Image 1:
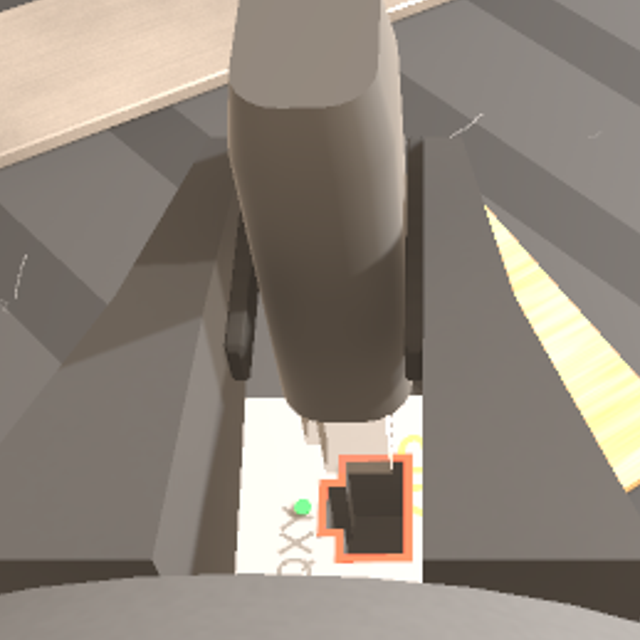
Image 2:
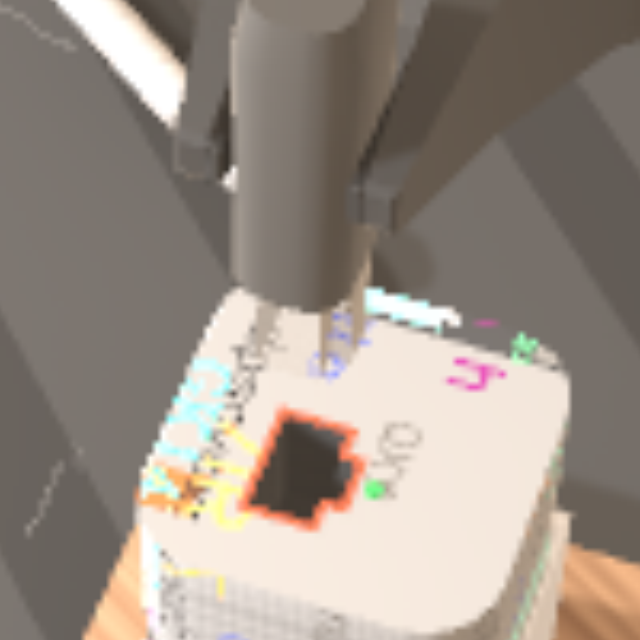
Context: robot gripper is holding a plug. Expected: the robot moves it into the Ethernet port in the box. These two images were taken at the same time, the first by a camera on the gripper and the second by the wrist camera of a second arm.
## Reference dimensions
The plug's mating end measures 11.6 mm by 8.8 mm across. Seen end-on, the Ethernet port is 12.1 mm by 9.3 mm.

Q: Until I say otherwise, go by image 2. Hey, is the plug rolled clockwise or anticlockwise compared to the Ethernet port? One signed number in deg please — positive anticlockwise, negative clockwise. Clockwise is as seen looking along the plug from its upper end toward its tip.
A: -1

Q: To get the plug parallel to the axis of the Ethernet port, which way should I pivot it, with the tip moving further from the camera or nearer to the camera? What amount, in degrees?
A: 0 deg

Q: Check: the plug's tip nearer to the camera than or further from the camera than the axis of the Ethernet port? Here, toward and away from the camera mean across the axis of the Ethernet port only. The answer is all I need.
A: Further
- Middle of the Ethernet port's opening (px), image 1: (374, 506)
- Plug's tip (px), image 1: (360, 424)
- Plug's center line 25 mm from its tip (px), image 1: (341, 281)
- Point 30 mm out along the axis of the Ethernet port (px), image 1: (358, 371)
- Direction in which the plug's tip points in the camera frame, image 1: [0.03, 0.63, 0.78]
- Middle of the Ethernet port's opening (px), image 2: (298, 468)
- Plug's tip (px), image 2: (307, 330)
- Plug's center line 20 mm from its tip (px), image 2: (311, 208)
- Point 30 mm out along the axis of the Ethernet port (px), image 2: (299, 303)
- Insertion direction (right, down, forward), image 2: [-0.06, 0.52, 0.85]
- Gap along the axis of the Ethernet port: 23.0 mm
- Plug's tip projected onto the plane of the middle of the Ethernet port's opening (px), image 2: (305, 454)
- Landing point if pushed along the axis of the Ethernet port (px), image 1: (372, 522)
